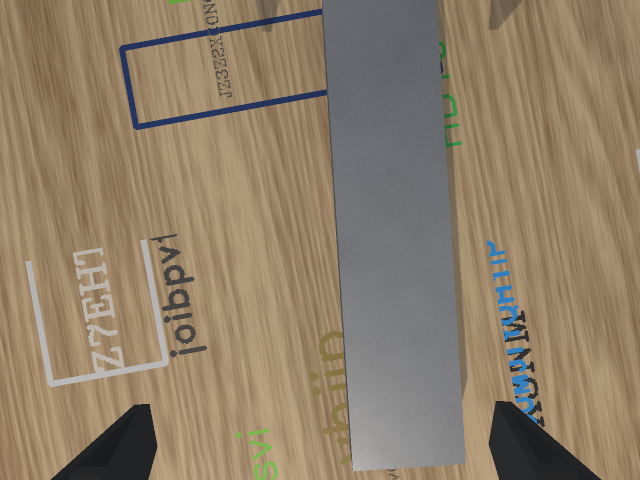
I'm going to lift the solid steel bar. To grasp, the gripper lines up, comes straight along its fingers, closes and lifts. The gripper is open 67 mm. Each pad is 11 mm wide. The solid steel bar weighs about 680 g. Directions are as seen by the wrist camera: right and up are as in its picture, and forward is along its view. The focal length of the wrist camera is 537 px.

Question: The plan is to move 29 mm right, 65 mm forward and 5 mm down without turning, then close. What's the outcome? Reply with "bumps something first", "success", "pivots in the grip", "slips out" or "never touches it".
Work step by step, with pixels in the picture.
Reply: Open fingertips: (307, 372) and (517, 370)
Their height above the table: 13 mm
Way in: clear.
The fingers overlap it by 7 mm from their tips.
Width at the pads: 36 mm
Once gripped, the pads press on it about 5° from head-on.
Weight: about 680 g
Center of mass: (390, 231)
That's more twist than the pads can resist.
Answer: pivots in the grip
